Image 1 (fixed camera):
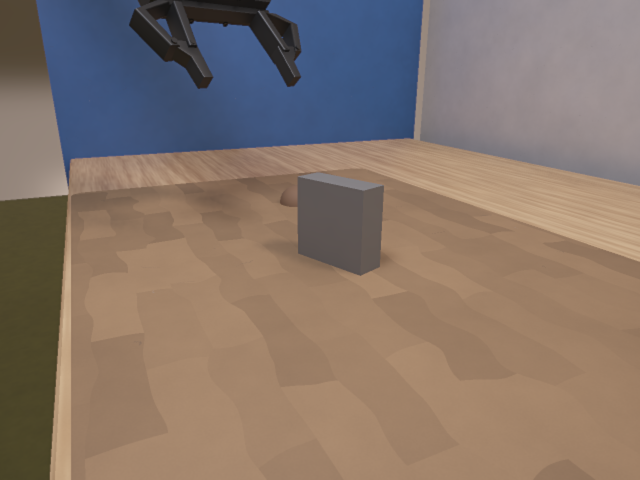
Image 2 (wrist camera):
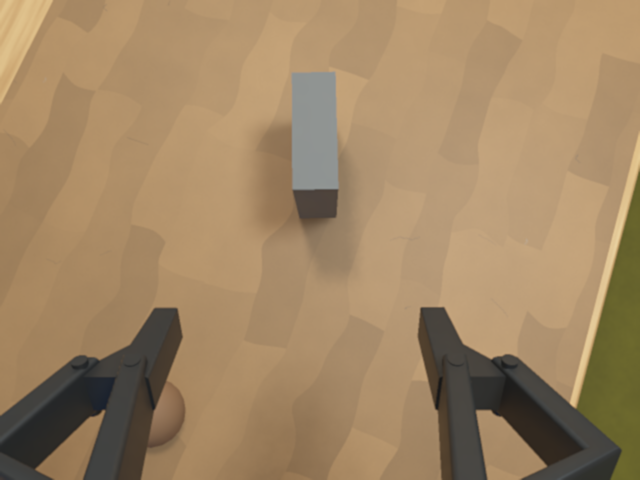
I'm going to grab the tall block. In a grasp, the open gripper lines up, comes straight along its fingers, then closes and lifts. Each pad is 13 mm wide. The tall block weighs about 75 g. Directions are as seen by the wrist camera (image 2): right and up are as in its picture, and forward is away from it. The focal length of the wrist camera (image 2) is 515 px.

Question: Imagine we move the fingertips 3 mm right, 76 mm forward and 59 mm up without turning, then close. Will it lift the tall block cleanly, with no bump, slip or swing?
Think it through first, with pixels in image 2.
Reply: Open fingertips: (228, 177) and (395, 176)
Their height above the table: 61 mm
Way in: clear.
The fingers overlap it by 3 mm from their tips.
Width at the pads: 22 mm
Once gripped, the pads press on it head-on.
Weight: about 75 g
Center of mass: (315, 151)
The pads can hold that.
Answer: Yes

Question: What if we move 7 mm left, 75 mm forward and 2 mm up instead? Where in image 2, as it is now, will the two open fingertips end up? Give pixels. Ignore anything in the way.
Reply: (208, 294) and (374, 293)

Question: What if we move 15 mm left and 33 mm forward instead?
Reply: (165, 310) and (365, 309)

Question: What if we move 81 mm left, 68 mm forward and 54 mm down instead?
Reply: (47, 414) and (218, 414)

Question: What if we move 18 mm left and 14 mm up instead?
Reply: (128, 280) and (366, 279)

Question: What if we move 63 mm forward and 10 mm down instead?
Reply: (217, 322) and (392, 321)

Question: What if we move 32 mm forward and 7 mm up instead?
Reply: (202, 293) and (403, 292)

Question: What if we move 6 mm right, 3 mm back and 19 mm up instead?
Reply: (195, 267) and (437, 266)
